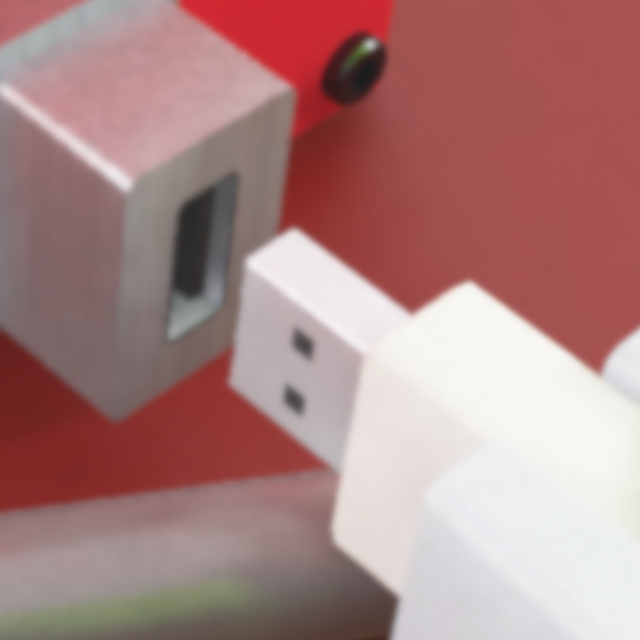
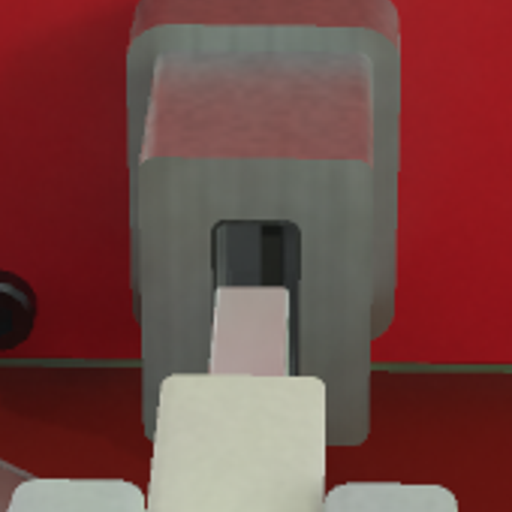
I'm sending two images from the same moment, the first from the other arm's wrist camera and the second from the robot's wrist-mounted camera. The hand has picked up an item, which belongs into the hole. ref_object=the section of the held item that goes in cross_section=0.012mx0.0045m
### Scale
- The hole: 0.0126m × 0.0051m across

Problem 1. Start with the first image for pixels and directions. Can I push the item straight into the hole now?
Yes. It's lined up and straight, so slide it straight in.

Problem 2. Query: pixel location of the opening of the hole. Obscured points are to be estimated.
[201, 259]

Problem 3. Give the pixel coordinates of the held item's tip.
[260, 307]

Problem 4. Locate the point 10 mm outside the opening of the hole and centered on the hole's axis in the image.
[309, 342]

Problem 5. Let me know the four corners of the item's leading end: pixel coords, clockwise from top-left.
[244, 257], [293, 225], [275, 353], [227, 385]

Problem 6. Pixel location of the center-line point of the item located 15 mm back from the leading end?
[430, 439]

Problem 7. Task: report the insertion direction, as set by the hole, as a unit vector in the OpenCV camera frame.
[-0.69, -0.55, 0.47]

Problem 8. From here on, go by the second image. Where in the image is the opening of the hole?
[256, 305]

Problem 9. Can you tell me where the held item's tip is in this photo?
[252, 363]

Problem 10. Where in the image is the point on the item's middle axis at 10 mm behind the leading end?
[245, 476]

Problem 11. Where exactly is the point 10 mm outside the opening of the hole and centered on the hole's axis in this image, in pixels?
[249, 409]

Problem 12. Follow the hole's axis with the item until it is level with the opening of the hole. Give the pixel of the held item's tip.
[256, 307]

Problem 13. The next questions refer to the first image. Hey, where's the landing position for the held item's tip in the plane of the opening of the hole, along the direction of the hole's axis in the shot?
[201, 261]
